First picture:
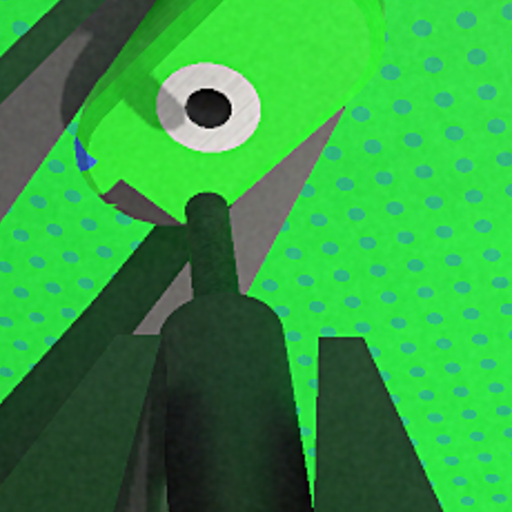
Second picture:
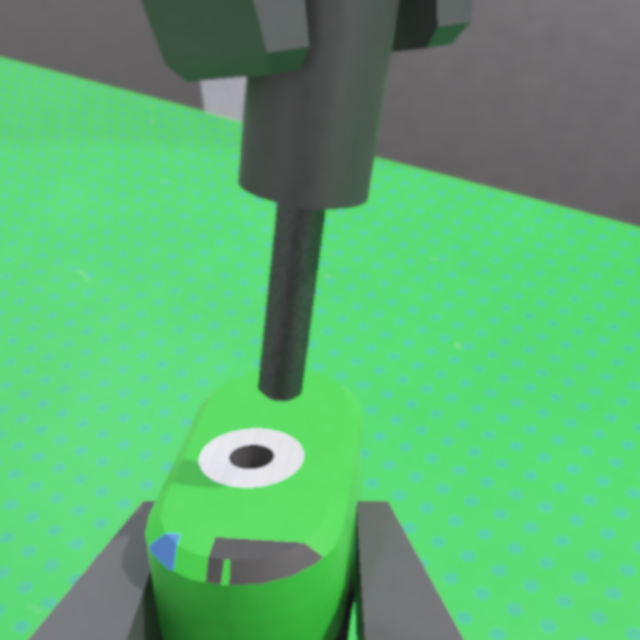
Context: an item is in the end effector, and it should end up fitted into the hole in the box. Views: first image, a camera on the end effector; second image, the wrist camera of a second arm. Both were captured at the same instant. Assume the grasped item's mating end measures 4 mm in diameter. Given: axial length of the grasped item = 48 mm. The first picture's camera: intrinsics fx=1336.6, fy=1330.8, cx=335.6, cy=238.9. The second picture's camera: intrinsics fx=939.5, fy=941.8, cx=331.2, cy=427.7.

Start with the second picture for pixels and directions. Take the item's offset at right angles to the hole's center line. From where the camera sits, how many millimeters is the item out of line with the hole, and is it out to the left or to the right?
3 mm, to the right
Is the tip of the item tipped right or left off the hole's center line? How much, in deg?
8.5 deg left
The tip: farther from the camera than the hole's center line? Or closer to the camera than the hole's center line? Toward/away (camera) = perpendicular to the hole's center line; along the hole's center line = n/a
closer
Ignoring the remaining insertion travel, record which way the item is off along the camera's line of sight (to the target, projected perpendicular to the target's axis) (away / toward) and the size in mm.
Toward, 4 mm
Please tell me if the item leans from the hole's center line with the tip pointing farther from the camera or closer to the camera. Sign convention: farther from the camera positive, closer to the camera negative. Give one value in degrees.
-2.2
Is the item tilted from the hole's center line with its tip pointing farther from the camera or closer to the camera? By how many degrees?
2.2 deg closer
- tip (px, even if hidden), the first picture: [206, 205]
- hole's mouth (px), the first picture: [208, 108]
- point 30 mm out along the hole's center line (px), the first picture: [178, 310]
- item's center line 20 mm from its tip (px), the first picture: [223, 356]
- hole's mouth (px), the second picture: [251, 457]
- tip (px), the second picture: [279, 394]
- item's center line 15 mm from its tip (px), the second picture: [299, 226]
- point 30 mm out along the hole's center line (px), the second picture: [229, 137]
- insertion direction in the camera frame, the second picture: [0.01, 0.85, 0.53]
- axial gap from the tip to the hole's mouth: 9 mm
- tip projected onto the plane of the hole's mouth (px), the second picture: [283, 479]
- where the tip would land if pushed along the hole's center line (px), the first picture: [213, 151]
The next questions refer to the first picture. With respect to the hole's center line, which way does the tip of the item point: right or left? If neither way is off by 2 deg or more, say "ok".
left
